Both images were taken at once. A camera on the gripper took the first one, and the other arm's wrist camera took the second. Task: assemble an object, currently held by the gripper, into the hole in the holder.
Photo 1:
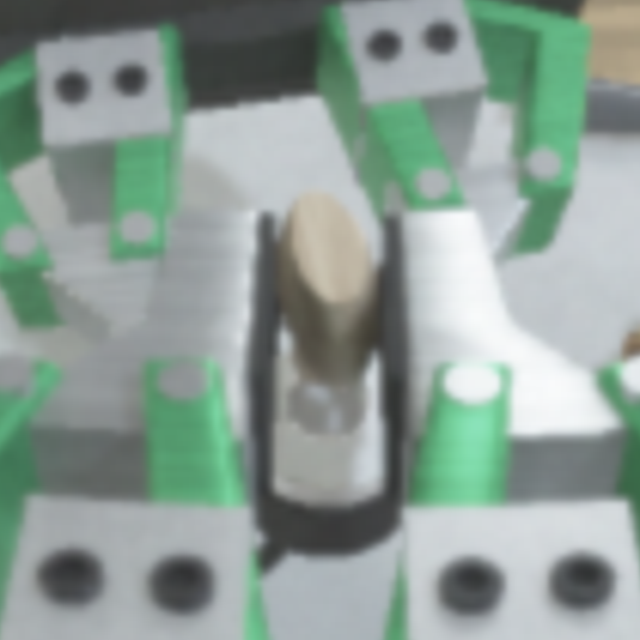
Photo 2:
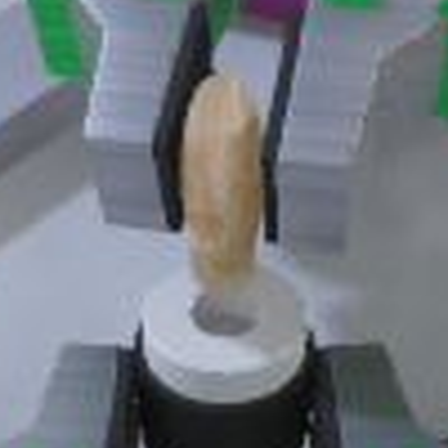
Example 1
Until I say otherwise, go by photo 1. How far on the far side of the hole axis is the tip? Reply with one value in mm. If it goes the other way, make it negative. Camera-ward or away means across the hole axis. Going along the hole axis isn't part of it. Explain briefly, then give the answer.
Photo 1: tip at (327,355), hole at (328,402)
Photo 2: tip at (222,272), hole at (224,311)
Let g be the gap along the axis, d the offset away from photo 1's camera, and s the offset to the right in photo 1
s ≈ -0.1 mm
In photo 1 it looks 5.3 mm out along the axis: 0.4 g + 0.92 d = 5.3
In photo 2 it looks 4.9 mm out along the axis: 0.73 g - 0.67 d + 0.13 s = 4.9
Solving: g = 8.6 mm, d = 2.0 mm
Answer: +2.0
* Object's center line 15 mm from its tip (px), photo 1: (328,294)
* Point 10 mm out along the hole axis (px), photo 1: (328,366)
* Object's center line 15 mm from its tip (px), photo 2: (223,176)
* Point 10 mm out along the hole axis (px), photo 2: (225,254)
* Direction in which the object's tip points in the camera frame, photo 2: [0.00, 0.88, 0.47]
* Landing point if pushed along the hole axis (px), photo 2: (222,321)
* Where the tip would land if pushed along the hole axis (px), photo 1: (327,386)

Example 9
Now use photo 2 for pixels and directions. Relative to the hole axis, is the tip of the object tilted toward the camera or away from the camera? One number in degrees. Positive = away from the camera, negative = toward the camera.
0
